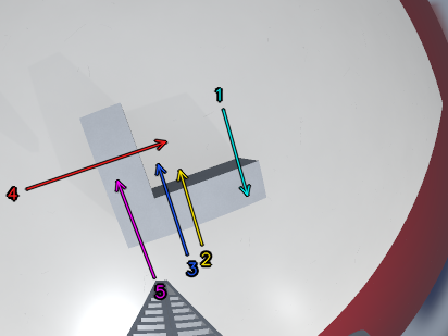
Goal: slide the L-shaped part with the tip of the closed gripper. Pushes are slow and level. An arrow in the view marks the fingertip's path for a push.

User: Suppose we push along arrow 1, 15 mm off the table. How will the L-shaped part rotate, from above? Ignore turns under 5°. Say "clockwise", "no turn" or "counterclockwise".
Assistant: clockwise
